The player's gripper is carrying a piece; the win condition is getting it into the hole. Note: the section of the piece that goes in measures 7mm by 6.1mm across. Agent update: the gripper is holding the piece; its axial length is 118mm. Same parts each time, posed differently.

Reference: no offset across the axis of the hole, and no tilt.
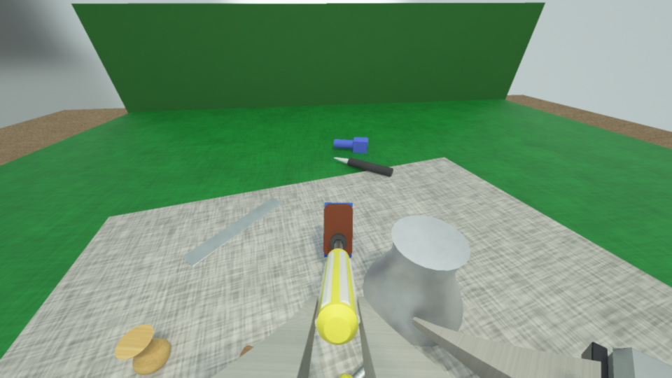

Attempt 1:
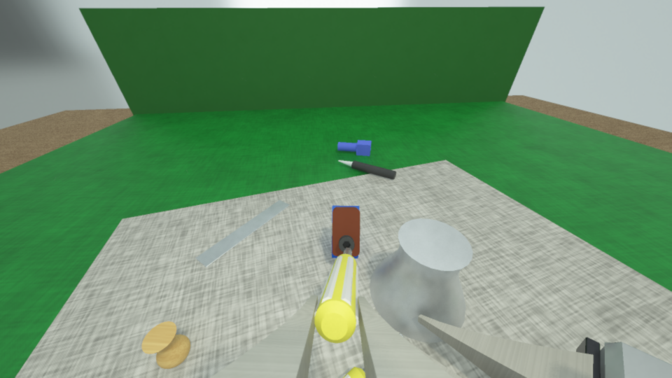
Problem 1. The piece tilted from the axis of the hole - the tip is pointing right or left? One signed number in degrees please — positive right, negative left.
+4

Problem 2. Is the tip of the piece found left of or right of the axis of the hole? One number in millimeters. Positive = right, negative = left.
+1

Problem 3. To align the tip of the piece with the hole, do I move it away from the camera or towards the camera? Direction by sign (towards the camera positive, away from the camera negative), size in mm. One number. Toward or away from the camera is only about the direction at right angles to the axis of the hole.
+2

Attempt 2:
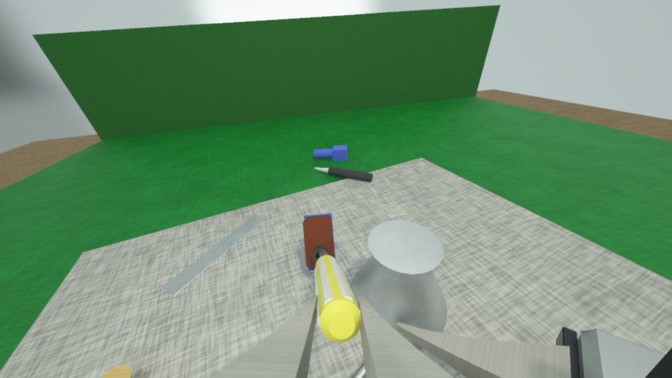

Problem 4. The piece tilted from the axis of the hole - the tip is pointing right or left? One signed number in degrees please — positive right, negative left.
-4

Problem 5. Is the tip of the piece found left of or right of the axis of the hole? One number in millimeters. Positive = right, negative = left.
+3

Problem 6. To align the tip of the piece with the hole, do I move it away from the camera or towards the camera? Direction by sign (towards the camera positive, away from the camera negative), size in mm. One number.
-4

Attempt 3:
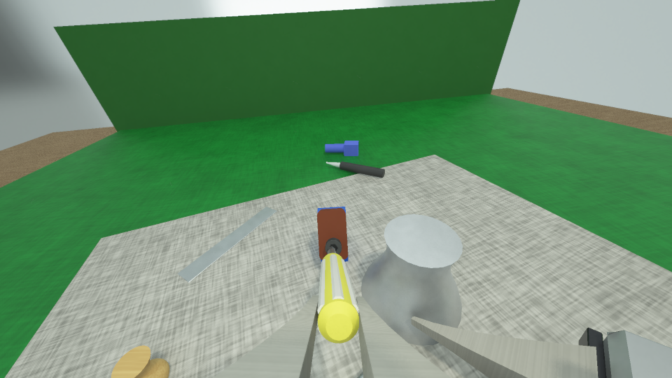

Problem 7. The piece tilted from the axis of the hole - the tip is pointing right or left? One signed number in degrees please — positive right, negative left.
-2

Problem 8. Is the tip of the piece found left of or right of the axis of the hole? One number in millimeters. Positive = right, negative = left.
-2

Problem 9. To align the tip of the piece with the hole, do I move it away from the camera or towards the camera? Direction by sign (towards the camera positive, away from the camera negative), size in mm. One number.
+2

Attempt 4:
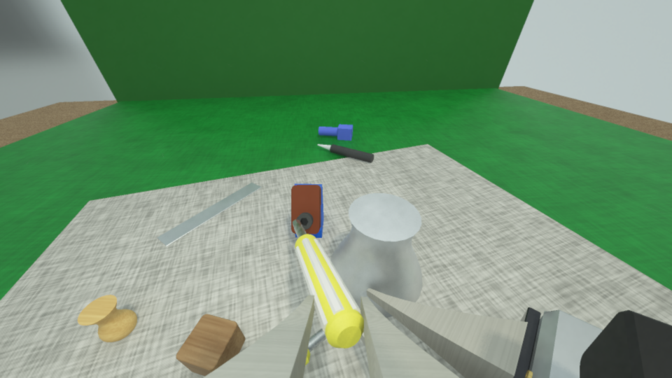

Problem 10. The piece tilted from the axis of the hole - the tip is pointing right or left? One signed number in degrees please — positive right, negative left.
-20

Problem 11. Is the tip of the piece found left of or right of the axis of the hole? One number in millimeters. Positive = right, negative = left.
-5

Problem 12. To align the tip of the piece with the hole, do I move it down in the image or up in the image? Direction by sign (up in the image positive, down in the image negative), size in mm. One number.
-2

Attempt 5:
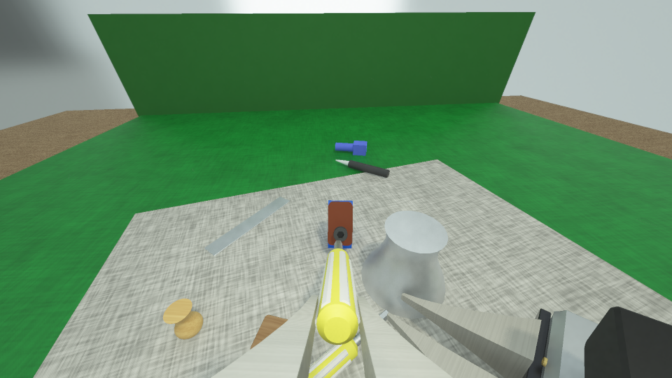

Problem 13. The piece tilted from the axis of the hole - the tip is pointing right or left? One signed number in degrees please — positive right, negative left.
0

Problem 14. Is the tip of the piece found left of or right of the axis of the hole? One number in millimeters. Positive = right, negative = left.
-2

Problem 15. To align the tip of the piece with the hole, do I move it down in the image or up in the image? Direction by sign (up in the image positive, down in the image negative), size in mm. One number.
0

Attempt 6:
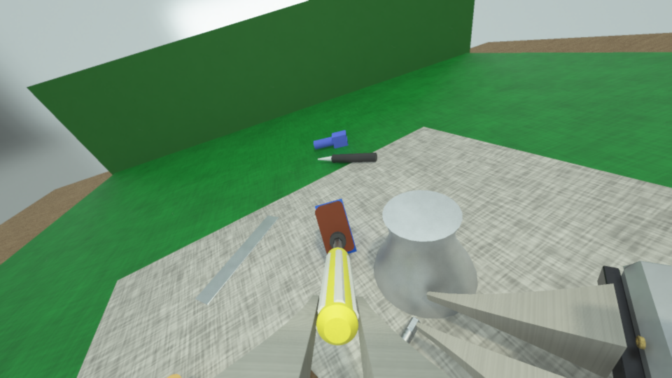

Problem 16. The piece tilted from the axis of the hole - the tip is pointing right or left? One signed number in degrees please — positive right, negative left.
0

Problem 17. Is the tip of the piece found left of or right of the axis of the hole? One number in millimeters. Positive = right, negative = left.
0

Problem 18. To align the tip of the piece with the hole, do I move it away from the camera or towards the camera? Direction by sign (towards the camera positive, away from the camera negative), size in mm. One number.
0

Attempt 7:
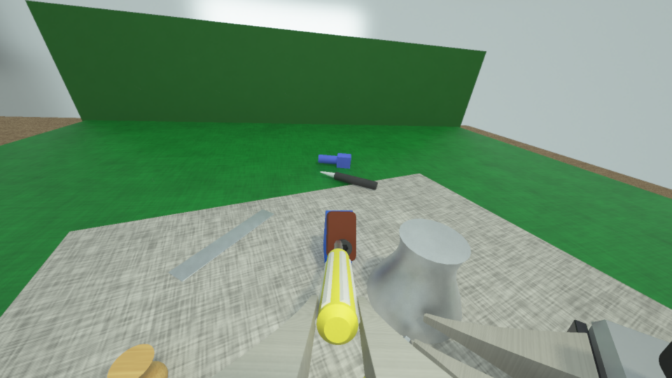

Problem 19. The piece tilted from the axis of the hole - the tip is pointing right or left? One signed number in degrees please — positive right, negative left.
+8

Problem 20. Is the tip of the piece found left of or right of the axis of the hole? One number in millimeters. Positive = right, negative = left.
-6

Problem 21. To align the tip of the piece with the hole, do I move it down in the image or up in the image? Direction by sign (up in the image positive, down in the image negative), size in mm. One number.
-5
